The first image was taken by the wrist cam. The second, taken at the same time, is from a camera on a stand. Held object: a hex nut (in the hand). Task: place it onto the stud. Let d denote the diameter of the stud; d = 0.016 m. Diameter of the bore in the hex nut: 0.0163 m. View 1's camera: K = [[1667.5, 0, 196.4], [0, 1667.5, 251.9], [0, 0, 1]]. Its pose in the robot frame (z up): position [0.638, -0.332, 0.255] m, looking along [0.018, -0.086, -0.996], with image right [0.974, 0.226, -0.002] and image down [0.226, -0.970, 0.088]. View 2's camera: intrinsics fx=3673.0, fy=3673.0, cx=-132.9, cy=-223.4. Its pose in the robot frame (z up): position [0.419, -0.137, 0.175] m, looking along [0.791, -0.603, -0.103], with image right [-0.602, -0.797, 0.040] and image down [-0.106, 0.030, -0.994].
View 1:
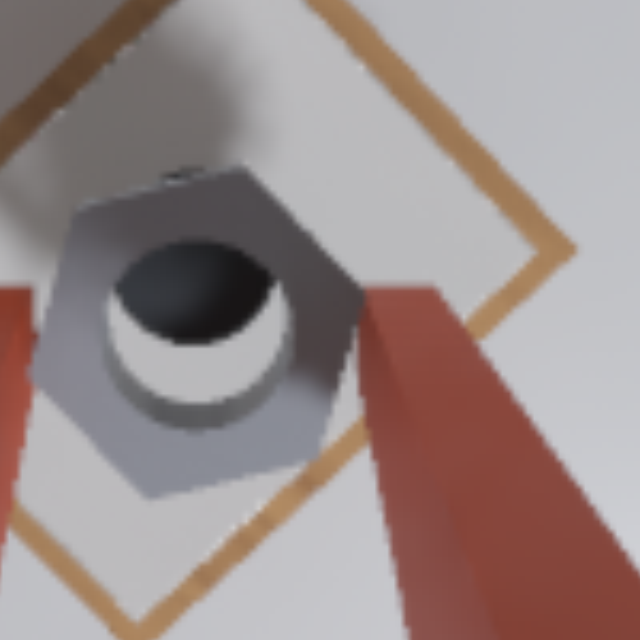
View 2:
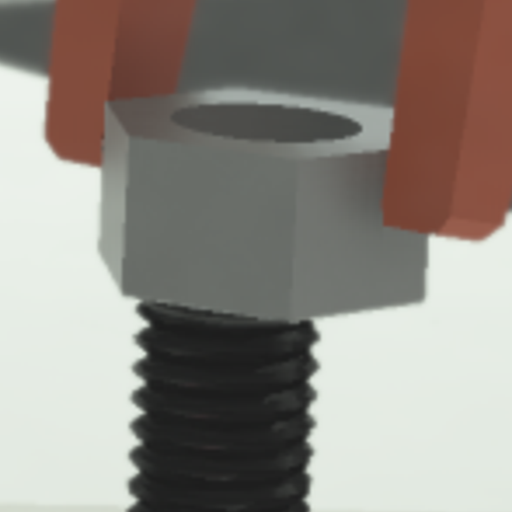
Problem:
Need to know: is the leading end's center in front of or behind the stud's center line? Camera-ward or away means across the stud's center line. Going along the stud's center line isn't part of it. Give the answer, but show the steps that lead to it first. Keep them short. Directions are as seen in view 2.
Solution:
Leading end at (258, 279), stud at (229, 291)
Gap along the axis ≈ 0.2 mm
Pushed straight on, it lands at (258, 281)
Its miss has a component of 11.3 px away from the viewer
Scale that way ≈ 2.77 px/mm
Offset = 11.3 / 2.77 = 4.1 mm
Answer: behind
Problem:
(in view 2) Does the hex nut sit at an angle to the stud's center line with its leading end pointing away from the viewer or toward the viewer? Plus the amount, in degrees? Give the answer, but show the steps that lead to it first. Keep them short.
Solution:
If it were straight, the hex nut would be seen about 77° from end-on
It's seen about 76° from end-on
Its back end leans 77 - 76 = 1° toward the viewer, so its leading end points away from the viewer
Answer: away, 1°
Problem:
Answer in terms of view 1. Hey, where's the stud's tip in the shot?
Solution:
(194, 265)
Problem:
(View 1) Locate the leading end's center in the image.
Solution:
(197, 316)
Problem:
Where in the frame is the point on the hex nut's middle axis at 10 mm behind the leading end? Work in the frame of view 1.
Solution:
(196, 330)
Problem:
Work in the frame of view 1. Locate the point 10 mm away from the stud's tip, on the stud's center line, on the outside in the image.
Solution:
(194, 276)
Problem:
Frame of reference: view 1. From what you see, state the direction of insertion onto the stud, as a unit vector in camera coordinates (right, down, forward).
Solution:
[0.00, -0.09, 1.00]
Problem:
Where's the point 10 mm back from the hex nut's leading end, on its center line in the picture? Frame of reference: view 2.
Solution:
(264, 163)
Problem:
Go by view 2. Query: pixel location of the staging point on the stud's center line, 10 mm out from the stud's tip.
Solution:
(235, 174)
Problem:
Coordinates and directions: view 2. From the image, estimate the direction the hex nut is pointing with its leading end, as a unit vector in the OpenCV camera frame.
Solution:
[-0.04, 0.99, 0.11]
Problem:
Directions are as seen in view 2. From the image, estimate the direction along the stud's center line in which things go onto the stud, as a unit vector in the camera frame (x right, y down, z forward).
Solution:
[-0.04, 0.99, 0.10]
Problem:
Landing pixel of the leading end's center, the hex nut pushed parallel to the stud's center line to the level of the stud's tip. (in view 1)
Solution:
(197, 315)
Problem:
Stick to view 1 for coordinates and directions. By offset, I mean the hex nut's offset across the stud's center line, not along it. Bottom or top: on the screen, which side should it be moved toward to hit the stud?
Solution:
top
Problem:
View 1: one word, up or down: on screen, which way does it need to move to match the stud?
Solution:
up
